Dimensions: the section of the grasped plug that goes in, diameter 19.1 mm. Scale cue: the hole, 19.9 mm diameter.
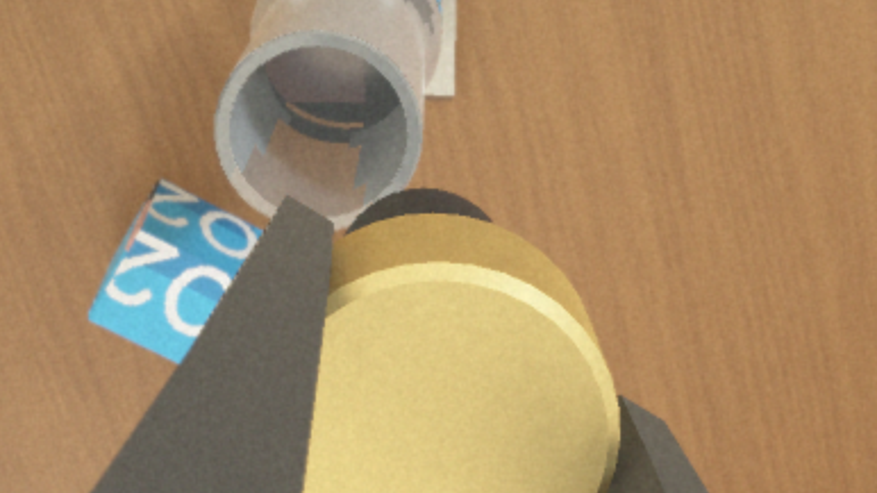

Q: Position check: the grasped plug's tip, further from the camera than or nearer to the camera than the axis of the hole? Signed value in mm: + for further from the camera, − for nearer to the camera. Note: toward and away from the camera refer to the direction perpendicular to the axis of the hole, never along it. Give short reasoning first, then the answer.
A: Tip at [422, 271], hole at [318, 133]
Gap along the axis ≈ 25.7 mm
Pushed straight in, it lands at [424, 191]
Its miss has a component of 41.6 px further from the camera
Scale that way ≈ 8.56 px/mm
Offset = 41.6 / 8.56 = 4.9 mm
Answer: 4.9

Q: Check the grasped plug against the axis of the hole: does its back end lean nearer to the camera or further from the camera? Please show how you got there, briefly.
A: If it were straight, the grasped plug would be seen about 21° from end-on
It's seen about 19° from end-on
Its back end leans 21 - 19 = 2° nearer to the camera, so its tip points further from the camera
Answer: nearer

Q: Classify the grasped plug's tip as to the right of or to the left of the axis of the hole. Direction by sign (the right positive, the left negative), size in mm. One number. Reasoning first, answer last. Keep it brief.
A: Tip at [422, 271], hole at [318, 133]
Gap along the axis ≈ 25.7 mm
Pushed straight in, it lands at [424, 191]
Its miss has a component of 113.4 px to the right
Scale that way ≈ 8.94 px/mm
Offset = 113.4 / 8.94 = 12.7 mm
Answer: 12.7

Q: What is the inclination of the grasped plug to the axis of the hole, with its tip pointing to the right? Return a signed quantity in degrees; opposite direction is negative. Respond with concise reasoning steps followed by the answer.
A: Tip at [422, 271]
30 mm back along its center line: [432, 400]
If it were straight, that would be at [418, 409]
The difference has a component of 12.5 px to the right
At about 13.05 px/mm, that's 12.5 / 13.05 = 1.0 mm
Its back end leans asin(1.0 / 30) = 2° that way, so its tip points to the left
Answer: -2
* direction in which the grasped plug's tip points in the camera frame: [-0.04, -0.25, 0.97]
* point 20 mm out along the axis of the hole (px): [302, 186]
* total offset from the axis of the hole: 13.6 mm
